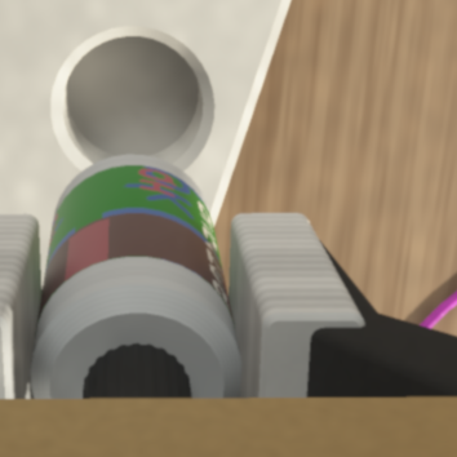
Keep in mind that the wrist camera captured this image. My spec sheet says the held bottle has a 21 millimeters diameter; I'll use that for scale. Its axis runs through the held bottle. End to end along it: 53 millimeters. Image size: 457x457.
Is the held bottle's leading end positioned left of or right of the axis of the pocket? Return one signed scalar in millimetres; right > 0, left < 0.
-0.2
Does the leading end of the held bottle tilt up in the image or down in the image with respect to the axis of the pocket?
up
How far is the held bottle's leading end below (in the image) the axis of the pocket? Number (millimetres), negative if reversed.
5.3
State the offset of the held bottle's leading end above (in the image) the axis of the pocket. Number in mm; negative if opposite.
-5.3
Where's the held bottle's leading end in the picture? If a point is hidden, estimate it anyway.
[132, 224]
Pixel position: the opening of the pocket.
[132, 110]
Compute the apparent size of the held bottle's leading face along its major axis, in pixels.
127
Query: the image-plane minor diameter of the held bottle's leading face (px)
116
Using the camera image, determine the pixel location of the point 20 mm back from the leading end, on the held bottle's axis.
[134, 292]
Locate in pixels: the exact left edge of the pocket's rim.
[61, 110]
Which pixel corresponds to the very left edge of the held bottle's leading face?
[68, 224]
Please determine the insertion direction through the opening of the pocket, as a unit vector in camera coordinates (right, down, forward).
[-0.01, -0.39, 0.92]
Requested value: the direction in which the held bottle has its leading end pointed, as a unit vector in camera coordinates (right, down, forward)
[-0.02, -0.46, 0.89]
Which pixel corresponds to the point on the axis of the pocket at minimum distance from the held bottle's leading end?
[133, 186]
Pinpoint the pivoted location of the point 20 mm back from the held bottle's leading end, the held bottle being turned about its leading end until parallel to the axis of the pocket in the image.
[132, 281]
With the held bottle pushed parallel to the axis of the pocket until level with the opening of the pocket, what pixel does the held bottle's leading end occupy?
[131, 140]
